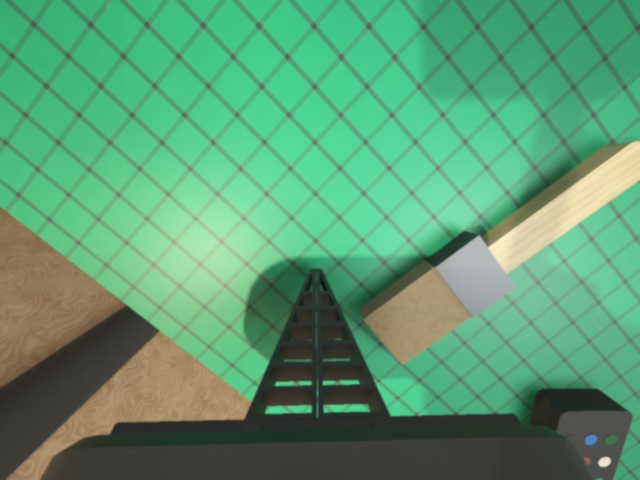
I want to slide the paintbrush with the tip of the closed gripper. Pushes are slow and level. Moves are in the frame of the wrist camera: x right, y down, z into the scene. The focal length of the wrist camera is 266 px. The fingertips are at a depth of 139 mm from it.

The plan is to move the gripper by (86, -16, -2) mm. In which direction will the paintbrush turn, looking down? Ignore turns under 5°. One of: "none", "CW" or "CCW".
none

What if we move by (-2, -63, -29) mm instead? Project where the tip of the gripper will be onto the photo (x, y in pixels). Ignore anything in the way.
(309, 128)
